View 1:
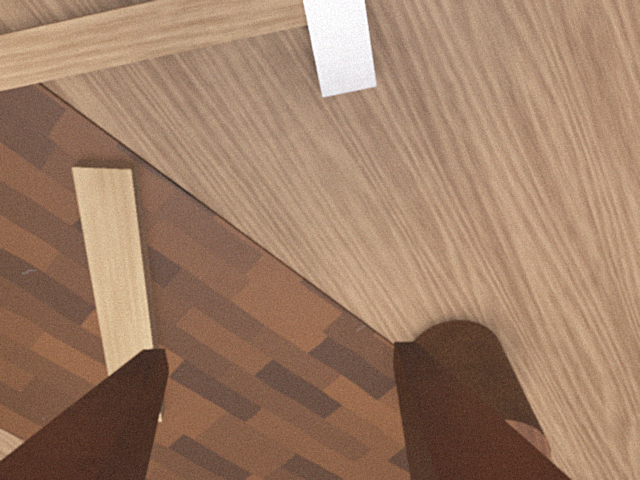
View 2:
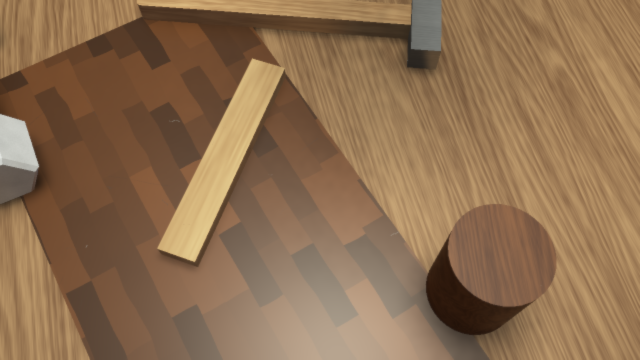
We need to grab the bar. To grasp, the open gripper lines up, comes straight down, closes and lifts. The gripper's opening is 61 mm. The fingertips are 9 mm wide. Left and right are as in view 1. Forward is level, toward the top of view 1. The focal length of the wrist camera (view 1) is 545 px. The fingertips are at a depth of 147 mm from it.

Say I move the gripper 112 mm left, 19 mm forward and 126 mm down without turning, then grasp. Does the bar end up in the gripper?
No.
